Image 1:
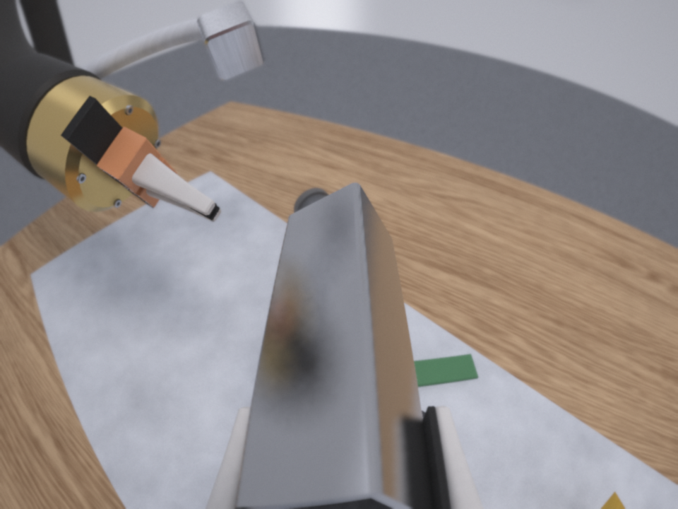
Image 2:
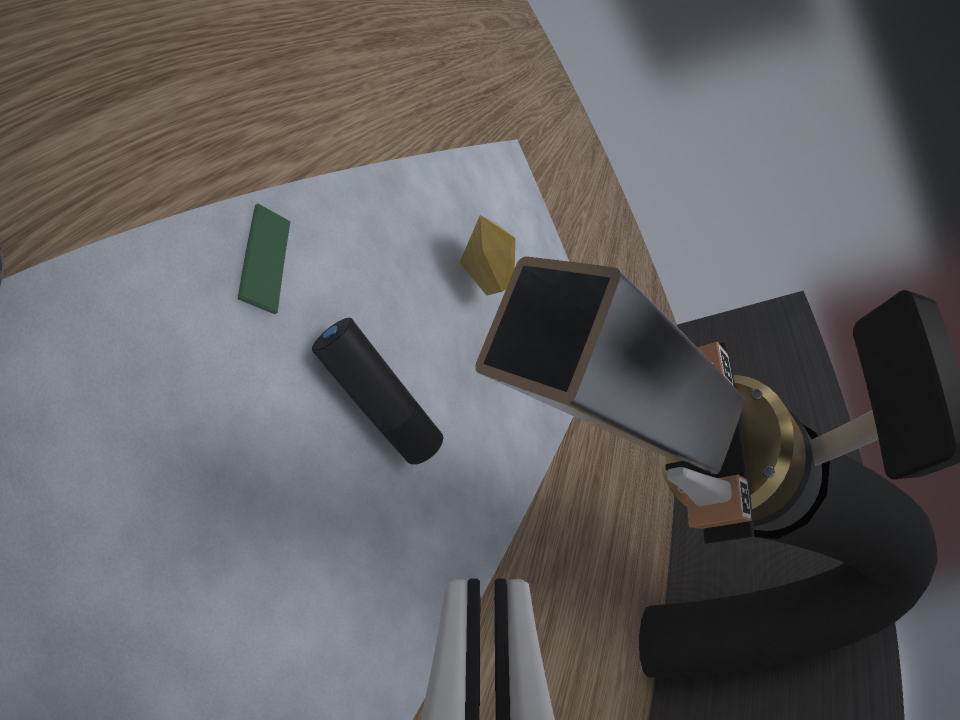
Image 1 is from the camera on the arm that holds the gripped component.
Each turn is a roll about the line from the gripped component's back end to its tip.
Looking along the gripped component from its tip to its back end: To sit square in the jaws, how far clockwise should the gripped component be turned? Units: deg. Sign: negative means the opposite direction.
-29

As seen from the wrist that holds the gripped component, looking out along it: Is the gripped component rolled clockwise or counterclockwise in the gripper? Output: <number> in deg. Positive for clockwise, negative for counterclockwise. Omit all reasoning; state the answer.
-29

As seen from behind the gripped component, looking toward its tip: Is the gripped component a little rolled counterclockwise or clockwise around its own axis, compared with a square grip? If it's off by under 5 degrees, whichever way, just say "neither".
counterclockwise

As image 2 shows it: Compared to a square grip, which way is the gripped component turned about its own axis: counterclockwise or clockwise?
clockwise
